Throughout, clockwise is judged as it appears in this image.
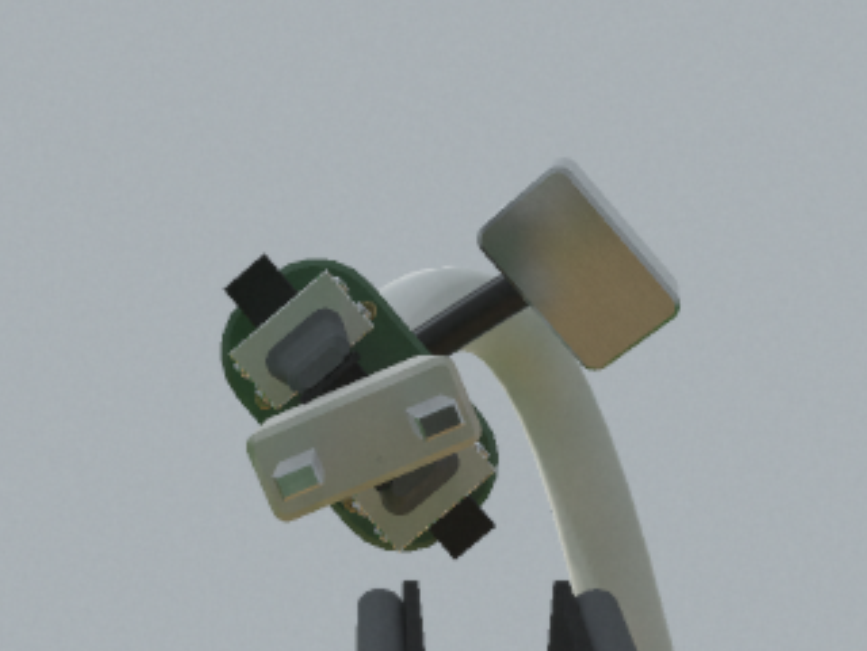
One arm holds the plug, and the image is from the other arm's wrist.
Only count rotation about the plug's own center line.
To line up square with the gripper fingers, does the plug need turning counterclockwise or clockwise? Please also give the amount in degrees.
counterclockwise, 17.5 deg
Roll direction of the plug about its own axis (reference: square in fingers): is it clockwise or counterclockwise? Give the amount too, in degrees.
clockwise, 17.5 deg
